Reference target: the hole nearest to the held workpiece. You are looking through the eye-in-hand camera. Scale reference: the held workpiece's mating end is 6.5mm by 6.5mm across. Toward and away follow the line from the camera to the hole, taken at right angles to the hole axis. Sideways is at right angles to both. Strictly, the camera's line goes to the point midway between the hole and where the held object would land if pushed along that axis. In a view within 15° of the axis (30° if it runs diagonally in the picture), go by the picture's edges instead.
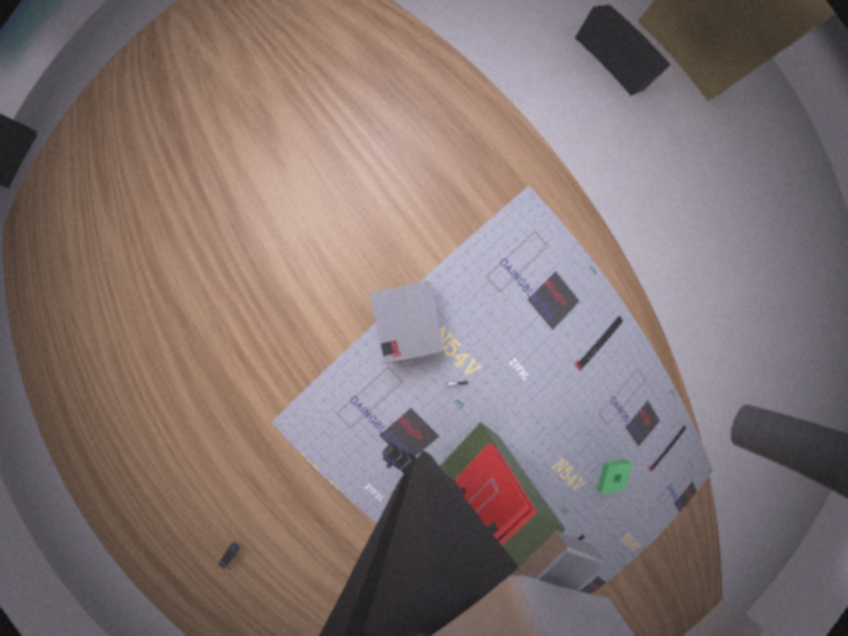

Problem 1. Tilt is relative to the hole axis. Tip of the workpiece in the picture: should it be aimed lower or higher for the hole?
lower
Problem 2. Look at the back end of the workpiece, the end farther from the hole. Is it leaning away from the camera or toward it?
Toward it
